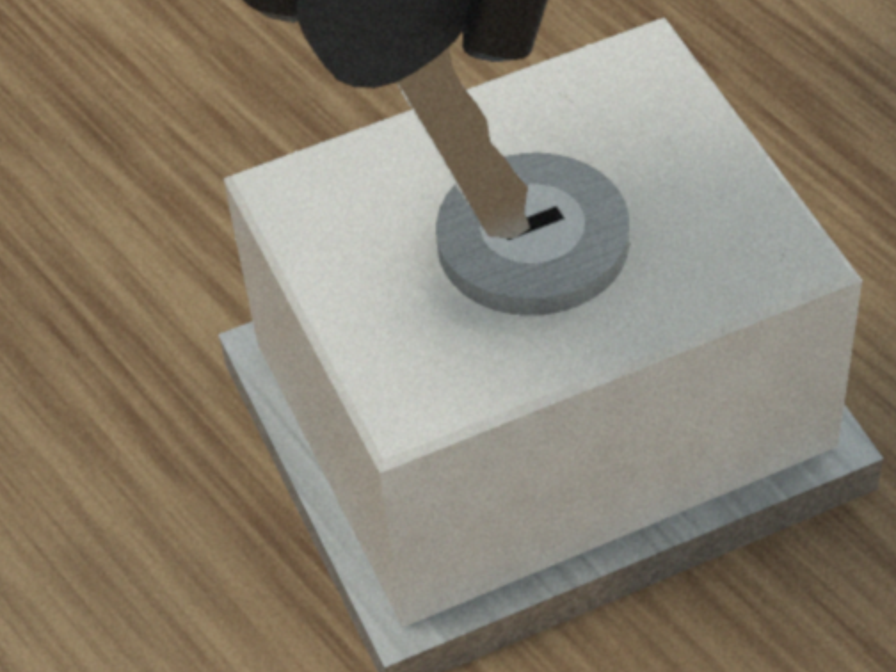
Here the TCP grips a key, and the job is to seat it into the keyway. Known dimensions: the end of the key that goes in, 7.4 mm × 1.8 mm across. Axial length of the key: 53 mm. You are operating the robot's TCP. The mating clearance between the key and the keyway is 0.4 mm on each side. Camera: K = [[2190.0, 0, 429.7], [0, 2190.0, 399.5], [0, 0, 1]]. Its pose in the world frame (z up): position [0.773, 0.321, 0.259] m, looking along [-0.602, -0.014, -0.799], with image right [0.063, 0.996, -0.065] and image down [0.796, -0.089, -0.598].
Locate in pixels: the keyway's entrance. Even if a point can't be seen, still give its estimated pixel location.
(532, 223)
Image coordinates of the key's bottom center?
(518, 228)
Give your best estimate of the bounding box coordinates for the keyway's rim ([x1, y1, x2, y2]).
[499, 205, 565, 241]
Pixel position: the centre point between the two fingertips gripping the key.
(385, 20)
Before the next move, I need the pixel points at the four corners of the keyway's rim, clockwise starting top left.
(499, 227), (556, 205), (565, 219), (507, 241)
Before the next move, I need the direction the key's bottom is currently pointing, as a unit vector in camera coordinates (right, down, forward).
[0.35, 0.50, 0.79]
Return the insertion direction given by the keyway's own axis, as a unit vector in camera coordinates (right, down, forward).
[0.06, 0.60, 0.80]
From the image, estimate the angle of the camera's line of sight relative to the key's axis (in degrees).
40
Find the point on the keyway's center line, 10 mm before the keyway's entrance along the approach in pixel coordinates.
(530, 170)
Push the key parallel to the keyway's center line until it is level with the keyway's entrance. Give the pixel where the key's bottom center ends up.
(520, 280)
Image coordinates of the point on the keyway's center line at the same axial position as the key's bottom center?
(530, 171)
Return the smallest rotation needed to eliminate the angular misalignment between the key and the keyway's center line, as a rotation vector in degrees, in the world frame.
[-17, -3, 0]
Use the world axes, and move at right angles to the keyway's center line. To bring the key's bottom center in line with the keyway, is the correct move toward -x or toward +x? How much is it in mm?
9.2 mm -x
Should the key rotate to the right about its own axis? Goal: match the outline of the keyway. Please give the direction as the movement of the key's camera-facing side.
no
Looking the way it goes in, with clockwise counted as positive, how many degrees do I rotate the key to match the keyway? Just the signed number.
+4
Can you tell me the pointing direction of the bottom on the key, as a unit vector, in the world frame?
[-0.05, 0.29, -0.95]
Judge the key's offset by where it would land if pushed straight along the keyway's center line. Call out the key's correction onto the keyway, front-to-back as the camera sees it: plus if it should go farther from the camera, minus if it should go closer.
+9.4 mm
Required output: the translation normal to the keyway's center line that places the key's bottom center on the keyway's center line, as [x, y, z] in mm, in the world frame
[-9.2, 2.3, 0.0]
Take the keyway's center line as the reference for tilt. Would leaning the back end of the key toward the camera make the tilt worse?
Yes
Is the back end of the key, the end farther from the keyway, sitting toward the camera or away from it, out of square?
Toward the camera
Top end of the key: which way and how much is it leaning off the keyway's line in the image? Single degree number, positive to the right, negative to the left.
-17°
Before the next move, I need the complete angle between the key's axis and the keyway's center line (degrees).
17
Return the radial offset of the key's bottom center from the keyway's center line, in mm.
9.5
